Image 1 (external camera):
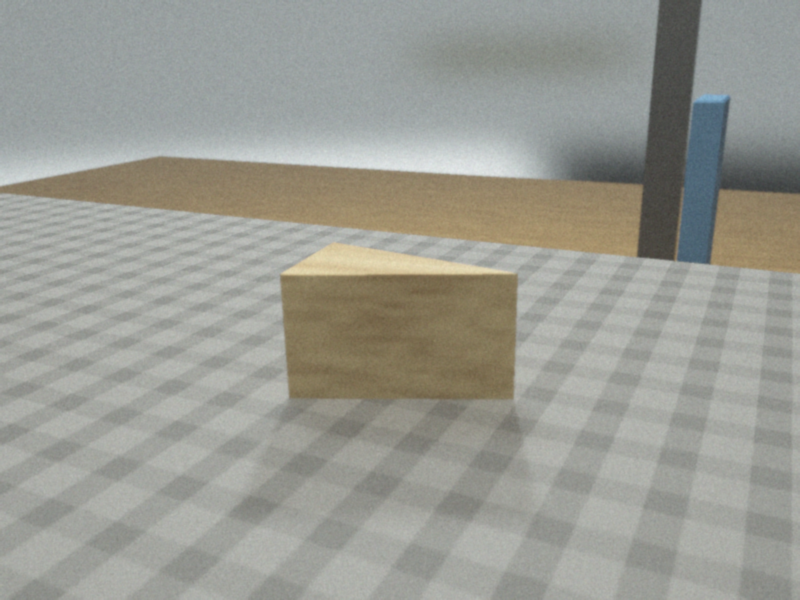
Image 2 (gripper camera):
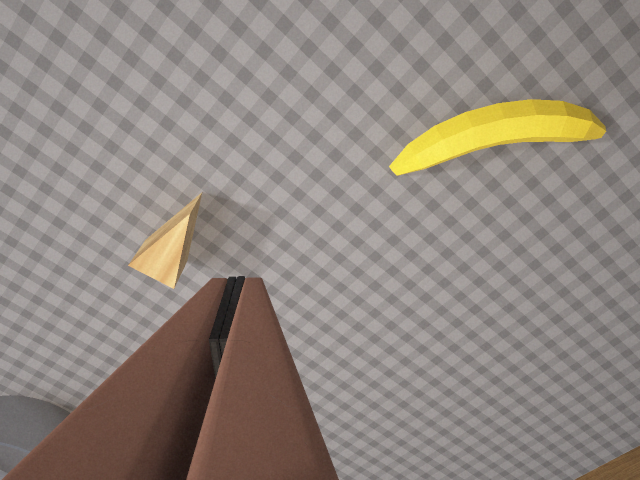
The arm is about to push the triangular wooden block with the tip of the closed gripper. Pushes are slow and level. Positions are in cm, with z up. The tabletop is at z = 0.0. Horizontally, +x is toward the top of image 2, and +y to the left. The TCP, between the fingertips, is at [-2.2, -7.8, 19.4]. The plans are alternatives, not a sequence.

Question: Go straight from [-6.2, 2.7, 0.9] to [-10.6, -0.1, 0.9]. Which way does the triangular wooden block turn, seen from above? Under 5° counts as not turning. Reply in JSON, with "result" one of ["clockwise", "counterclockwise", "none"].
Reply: {"result": "clockwise"}

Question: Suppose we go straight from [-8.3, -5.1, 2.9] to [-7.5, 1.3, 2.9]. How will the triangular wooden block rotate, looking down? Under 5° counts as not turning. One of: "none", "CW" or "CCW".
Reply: CCW

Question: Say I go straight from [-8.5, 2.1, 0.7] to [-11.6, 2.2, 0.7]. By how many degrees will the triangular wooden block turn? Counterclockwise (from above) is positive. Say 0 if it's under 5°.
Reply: 16

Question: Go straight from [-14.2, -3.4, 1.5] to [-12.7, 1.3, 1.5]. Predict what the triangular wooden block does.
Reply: It slides, and turns clockwise by about 45° (seen from above).

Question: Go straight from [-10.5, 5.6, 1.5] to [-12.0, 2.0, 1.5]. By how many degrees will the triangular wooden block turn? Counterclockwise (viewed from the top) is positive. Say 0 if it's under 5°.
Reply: 32

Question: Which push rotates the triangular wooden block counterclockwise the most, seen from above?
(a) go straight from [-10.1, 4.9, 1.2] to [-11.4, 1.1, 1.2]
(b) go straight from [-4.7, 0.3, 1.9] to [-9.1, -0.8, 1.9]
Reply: (a)
